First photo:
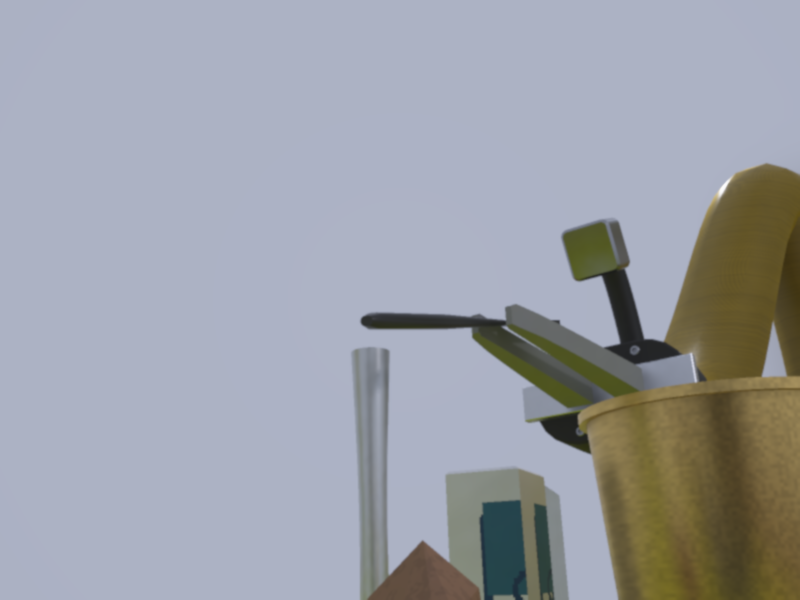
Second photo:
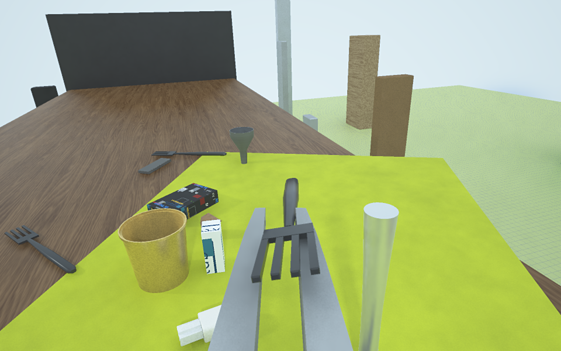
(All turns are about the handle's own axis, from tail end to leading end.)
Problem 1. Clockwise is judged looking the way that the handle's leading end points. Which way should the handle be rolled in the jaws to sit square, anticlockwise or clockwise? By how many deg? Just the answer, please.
Clockwise, 10 deg

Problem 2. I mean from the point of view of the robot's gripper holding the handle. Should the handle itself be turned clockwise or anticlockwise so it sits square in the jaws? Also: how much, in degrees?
Clockwise, 10 deg

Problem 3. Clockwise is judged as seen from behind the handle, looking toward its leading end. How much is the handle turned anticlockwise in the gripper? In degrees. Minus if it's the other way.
10
